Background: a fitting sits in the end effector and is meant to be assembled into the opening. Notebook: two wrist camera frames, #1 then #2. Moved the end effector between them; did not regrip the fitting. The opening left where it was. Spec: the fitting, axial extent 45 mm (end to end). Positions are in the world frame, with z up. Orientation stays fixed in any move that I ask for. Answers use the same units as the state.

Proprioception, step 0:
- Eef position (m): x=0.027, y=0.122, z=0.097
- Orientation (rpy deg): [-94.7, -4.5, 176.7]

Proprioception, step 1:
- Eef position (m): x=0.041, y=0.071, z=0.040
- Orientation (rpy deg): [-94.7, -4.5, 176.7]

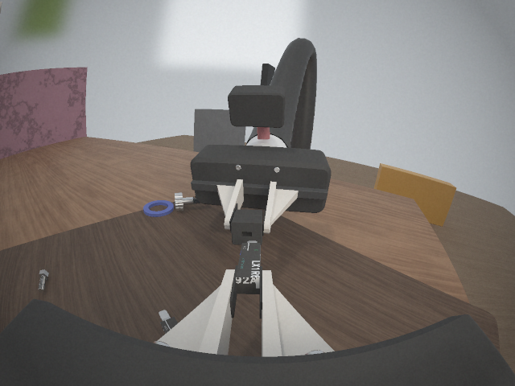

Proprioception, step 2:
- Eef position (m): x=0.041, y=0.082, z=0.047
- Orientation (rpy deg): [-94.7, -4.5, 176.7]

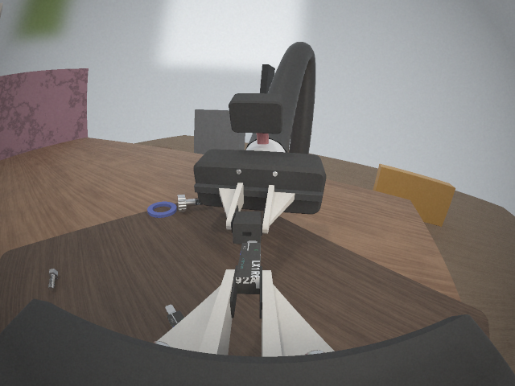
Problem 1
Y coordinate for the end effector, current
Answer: 0.082 m
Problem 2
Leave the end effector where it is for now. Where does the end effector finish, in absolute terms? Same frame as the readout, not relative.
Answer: x=0.041, y=0.082, z=0.047
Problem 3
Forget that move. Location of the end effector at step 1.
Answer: x=0.041, y=0.071, z=0.040
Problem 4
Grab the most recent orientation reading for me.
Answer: [-94.7, -4.5, 176.7]
